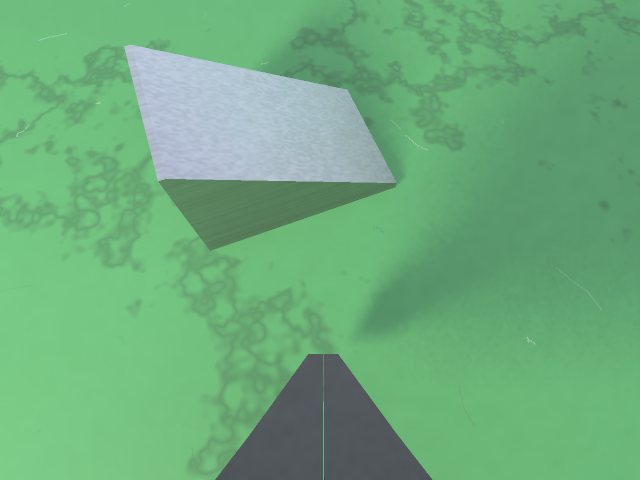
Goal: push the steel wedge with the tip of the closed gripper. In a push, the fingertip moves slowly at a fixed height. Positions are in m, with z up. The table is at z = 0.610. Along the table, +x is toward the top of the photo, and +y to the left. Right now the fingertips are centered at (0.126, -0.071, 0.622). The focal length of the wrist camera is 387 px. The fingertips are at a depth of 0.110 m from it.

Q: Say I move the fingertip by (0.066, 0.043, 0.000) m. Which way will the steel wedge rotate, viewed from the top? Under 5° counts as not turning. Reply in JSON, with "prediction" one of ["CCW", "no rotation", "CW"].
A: {"prediction": "CW"}
